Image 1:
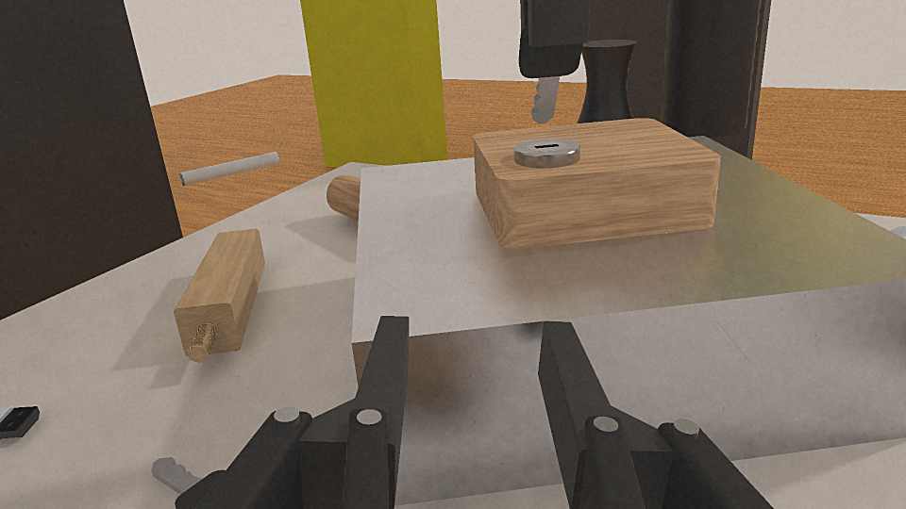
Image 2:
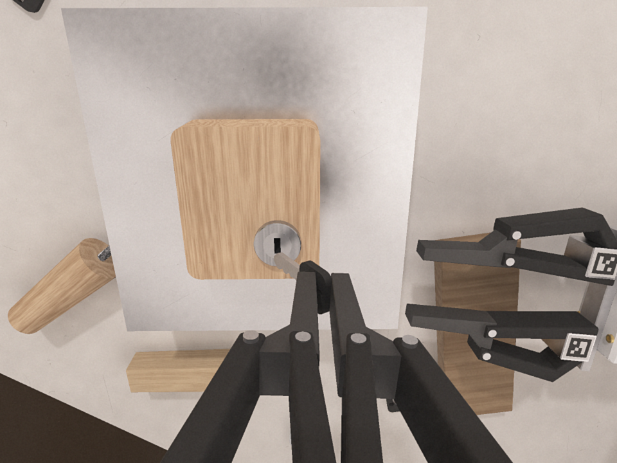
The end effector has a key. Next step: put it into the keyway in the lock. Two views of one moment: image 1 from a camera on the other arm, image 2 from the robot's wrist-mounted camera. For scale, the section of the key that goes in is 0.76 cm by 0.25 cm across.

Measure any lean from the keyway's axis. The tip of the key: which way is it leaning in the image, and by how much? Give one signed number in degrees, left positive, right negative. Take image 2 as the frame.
34°
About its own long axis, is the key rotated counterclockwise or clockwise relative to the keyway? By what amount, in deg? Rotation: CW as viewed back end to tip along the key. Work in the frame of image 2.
3° clockwise
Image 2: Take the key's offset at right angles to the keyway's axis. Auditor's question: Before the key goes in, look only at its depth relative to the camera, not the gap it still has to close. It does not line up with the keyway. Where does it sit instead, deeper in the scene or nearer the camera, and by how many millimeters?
Deeper in the scene, 1.9 mm
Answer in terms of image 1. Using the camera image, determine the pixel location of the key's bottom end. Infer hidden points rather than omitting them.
(541, 121)
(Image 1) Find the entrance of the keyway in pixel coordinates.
(546, 146)
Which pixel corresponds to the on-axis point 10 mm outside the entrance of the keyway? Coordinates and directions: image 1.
(546, 117)
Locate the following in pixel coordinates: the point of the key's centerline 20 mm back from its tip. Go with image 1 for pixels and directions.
(546, 76)
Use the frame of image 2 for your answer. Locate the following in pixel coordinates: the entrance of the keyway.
(277, 245)
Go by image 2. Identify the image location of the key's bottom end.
(276, 257)
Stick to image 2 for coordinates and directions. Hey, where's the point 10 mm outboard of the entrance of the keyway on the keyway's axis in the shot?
(276, 255)
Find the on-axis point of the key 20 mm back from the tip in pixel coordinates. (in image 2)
(300, 276)
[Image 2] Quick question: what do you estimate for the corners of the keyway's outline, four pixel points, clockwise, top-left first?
(273, 237), (280, 237), (280, 253), (274, 253)
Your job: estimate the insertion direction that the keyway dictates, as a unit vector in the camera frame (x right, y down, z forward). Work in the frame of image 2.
[-0.01, -0.39, 0.92]
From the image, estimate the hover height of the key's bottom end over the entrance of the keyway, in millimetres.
8.9
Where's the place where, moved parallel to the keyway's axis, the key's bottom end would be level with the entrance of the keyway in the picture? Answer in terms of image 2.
(277, 249)
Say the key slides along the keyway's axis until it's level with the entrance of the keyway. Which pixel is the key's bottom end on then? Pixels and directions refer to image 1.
(541, 146)
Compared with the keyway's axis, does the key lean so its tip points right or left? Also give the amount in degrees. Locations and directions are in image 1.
6° left
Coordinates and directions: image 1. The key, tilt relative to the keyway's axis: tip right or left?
Left
